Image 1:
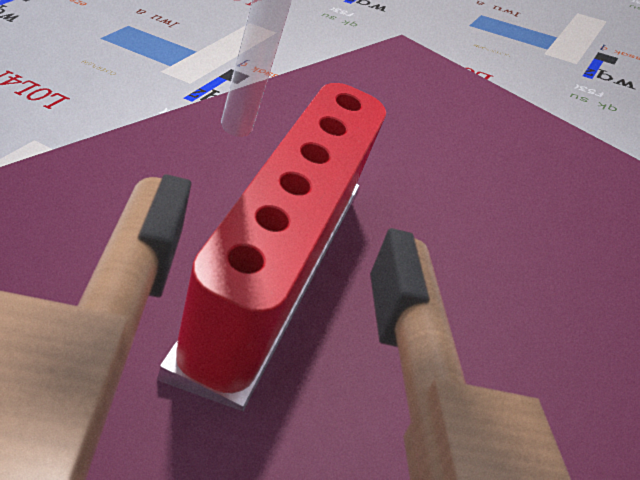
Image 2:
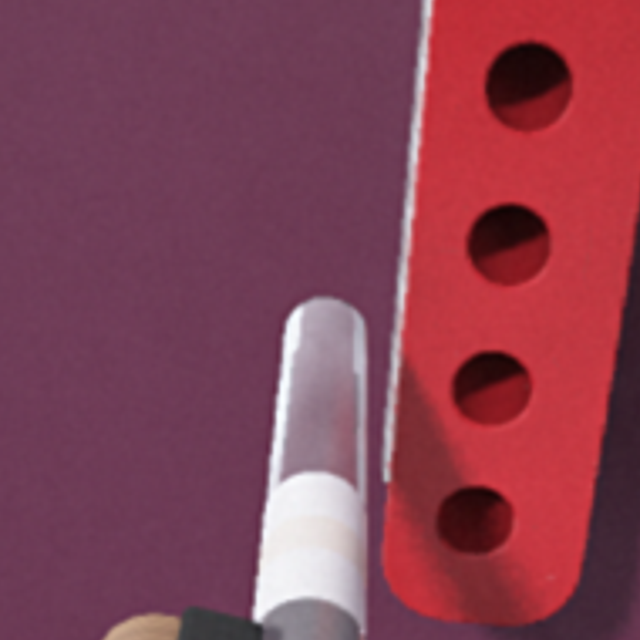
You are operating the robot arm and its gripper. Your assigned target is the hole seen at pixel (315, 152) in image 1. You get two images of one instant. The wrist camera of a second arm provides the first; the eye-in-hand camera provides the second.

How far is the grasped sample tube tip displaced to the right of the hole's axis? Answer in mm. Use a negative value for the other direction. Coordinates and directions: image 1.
-28.4

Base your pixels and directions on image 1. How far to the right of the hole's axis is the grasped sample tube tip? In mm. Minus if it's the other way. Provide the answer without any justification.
-28.4

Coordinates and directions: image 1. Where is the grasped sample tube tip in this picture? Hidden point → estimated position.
(236, 127)

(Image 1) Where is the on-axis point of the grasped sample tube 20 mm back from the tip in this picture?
(250, 75)

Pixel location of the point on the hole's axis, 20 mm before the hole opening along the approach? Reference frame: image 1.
(330, 109)

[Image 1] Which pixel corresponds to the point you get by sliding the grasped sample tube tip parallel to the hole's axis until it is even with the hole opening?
(227, 167)

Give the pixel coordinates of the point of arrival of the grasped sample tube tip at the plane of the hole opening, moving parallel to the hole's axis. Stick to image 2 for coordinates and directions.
(334, 286)

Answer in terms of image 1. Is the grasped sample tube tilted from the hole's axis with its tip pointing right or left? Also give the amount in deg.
2 deg left

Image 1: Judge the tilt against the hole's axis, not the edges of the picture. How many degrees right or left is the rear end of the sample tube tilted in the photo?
2° right.

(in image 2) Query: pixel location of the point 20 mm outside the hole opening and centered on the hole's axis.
(533, 132)

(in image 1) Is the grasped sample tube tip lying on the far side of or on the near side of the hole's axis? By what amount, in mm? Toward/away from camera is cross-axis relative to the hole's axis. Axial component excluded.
22.2 mm to the near side

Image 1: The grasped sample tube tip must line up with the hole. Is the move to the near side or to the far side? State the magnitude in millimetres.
22.2 mm to the far side

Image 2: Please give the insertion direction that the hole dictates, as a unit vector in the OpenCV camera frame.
[0.03, -0.55, 0.84]

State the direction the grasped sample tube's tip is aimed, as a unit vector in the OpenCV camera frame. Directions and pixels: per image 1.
[-0.31, 0.64, 0.70]

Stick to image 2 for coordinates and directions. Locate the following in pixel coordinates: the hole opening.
(529, 89)

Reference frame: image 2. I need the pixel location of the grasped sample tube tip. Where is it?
(326, 334)

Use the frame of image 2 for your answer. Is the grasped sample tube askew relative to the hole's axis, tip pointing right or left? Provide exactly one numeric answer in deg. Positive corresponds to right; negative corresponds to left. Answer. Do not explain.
-2
